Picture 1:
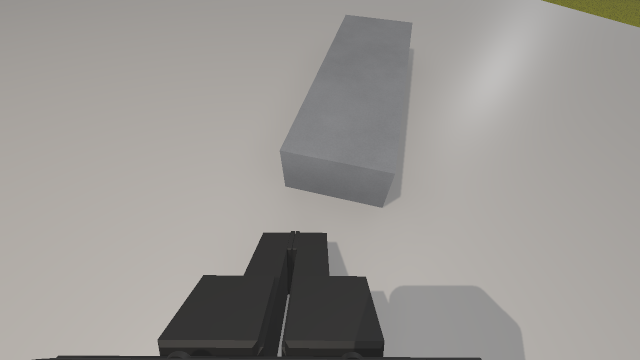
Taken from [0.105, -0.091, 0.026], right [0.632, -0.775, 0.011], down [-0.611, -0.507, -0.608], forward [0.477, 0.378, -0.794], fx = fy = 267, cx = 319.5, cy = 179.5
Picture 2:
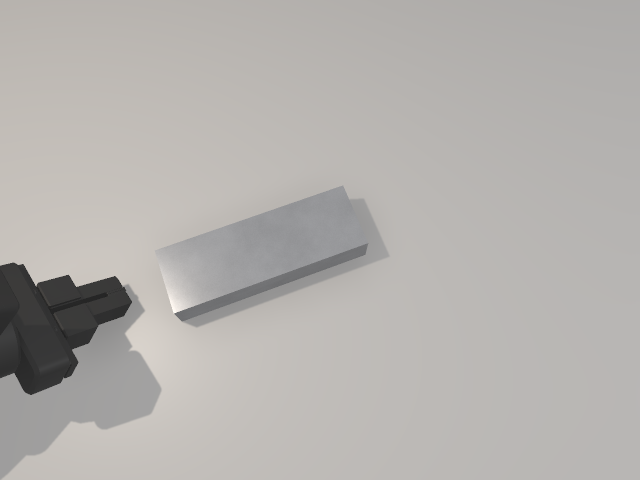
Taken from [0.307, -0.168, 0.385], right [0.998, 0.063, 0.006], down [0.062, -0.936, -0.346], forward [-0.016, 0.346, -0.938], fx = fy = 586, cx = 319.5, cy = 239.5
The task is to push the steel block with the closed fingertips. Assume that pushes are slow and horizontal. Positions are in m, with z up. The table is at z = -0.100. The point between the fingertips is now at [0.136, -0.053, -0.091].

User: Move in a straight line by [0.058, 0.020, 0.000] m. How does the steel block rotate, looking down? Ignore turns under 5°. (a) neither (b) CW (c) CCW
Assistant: a

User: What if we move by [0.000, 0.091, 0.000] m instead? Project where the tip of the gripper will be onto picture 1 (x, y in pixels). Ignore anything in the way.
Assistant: [180, 157]
